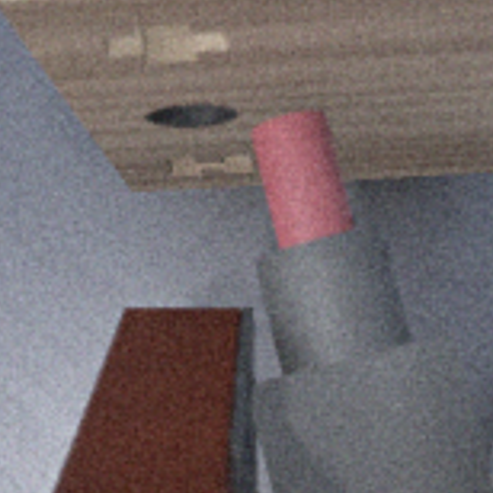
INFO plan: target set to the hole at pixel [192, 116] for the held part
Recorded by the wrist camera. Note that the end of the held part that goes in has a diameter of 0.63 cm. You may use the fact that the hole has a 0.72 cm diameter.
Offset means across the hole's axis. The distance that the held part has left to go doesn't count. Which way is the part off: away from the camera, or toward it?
toward
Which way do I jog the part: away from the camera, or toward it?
away
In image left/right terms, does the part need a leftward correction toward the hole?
Yes
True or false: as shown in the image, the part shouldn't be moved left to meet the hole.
False
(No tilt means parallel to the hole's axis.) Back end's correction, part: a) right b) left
b
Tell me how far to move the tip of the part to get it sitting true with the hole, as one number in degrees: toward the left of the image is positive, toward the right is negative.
-11°
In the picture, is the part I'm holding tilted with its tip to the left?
Yes
